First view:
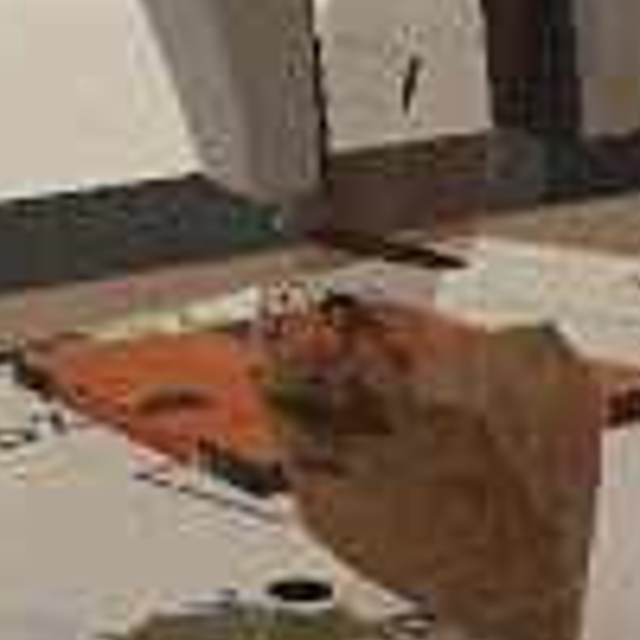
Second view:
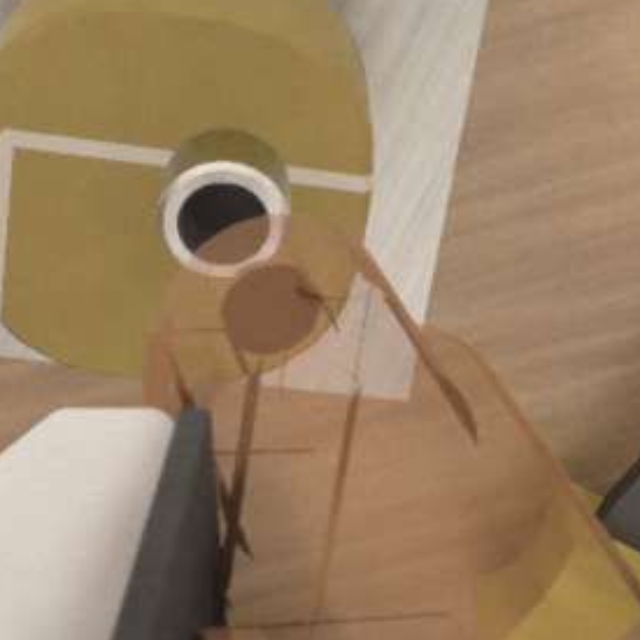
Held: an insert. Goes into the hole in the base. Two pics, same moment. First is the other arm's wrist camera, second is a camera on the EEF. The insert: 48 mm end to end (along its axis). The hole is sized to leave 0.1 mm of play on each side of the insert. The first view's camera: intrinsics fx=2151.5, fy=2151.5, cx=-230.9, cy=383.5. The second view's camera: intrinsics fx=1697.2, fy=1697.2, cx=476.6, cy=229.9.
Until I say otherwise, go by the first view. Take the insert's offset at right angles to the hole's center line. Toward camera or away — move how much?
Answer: 2.4 mm toward the camera.
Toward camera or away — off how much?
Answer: 2.4 mm away from the camera.
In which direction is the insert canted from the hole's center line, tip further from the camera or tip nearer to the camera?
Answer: nearer
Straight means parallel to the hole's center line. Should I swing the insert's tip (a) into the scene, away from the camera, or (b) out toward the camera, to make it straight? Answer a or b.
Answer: a
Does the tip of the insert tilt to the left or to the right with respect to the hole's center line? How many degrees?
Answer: left, 13°
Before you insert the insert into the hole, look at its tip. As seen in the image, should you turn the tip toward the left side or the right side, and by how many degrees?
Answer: The right side, 13 degrees
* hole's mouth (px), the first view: (300, 591)
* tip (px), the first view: (317, 466)
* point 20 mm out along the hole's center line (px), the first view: (297, 381)
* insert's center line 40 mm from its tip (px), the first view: (422, 33)
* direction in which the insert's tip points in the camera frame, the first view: [-0.17, 0.96, 0.24]
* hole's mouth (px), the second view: (223, 224)
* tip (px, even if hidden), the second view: (255, 278)
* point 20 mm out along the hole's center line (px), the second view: (210, 383)
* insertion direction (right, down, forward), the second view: [-0.10, -0.44, 0.89]
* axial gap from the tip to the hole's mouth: 11.2 mm
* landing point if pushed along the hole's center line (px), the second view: (258, 198)
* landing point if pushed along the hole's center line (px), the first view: (319, 582)
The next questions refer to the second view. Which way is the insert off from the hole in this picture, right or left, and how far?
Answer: Right, 2.1 mm
